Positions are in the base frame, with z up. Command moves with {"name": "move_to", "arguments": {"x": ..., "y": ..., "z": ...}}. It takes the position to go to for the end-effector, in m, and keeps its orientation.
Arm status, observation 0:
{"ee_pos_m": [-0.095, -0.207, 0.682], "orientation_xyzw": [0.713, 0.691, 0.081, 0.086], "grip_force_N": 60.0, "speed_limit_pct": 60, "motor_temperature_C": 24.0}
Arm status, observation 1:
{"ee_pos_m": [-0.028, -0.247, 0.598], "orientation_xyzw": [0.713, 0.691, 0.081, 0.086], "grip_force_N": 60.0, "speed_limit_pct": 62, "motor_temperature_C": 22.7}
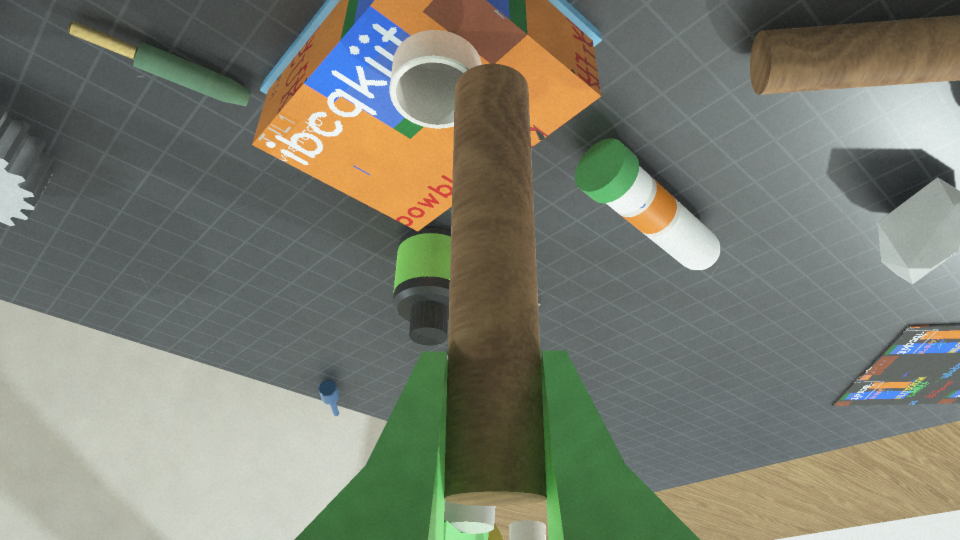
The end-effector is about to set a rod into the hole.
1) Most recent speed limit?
62%

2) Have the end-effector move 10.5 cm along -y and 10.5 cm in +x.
{"name": "move_to", "arguments": {"x": 0.077, "y": -0.352, "z": 0.598}}

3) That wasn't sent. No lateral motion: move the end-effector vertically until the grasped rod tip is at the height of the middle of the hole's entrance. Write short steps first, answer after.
Now at [-0.028, -0.247, 0.598]
Move by [0.000, 0.000, -0.003]
x: -0.028 + 0.000 = -0.028
y: -0.247 + 0.000 = -0.247
z: 0.598 - 0.003 = 0.595
So: {"name": "move_to", "arguments": {"x": -0.028, "y": -0.247, "z": 0.595}}
